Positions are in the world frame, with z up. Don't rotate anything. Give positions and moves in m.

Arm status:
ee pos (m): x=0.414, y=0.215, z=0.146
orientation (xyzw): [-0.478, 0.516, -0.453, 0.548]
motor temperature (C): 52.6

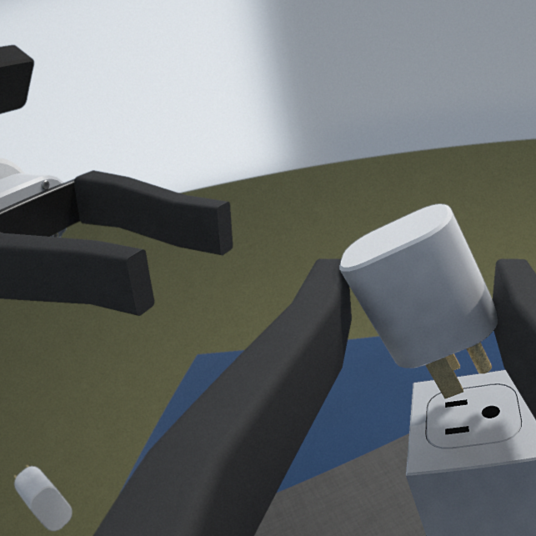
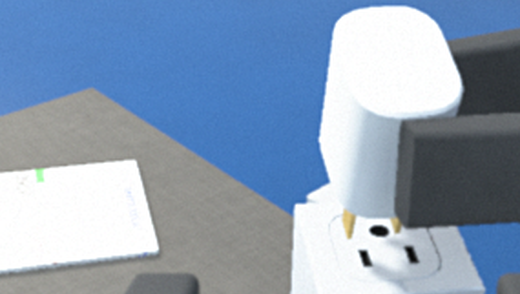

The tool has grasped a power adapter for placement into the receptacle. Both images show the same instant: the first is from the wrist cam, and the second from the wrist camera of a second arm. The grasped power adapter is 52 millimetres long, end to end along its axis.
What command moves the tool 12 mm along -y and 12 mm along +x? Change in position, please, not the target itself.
x=0.012, y=-0.012, z=0.000
